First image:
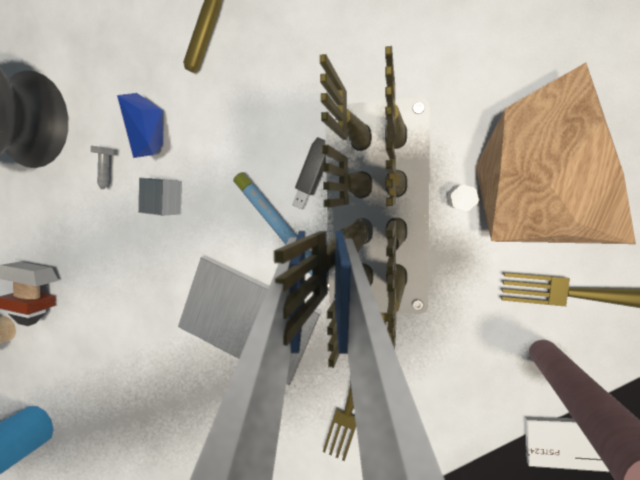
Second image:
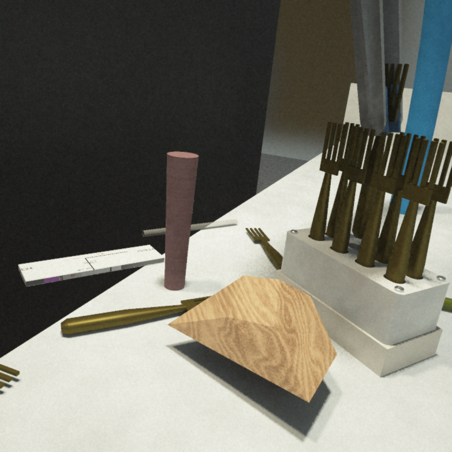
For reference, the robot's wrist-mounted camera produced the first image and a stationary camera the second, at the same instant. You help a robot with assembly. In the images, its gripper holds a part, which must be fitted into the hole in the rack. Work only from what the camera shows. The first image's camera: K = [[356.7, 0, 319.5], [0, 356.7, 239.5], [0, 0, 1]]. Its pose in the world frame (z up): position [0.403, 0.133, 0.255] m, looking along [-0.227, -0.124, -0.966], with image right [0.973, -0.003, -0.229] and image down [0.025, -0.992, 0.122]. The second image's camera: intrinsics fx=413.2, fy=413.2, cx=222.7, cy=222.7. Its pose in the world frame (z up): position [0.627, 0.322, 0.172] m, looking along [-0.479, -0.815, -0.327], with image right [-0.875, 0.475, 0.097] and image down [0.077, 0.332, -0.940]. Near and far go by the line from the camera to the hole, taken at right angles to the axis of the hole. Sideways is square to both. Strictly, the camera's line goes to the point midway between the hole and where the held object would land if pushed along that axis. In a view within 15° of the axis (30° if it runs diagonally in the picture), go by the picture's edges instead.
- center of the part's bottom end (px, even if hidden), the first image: (360, 232)
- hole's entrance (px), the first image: (362, 231)
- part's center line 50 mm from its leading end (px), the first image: (345, 244)
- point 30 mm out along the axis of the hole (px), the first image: (355, 237)
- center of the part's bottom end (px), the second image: (358, 237)
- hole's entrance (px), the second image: (356, 246)
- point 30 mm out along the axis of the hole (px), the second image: (364, 210)
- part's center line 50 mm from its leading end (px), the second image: (372, 174)
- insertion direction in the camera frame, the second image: [-0.10, 0.94, 0.33]
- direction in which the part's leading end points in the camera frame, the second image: [-0.10, 0.94, 0.33]
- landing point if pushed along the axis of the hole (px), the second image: (356, 247)
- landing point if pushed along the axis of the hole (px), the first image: (362, 230)
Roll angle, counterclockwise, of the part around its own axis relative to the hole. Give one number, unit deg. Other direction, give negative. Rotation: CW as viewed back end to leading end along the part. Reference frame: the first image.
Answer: 0
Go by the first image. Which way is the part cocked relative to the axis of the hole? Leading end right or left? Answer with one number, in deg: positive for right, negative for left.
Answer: 0
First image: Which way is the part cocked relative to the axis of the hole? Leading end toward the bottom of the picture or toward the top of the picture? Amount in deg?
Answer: 0 deg
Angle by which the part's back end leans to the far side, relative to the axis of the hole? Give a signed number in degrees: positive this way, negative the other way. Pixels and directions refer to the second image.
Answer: 0
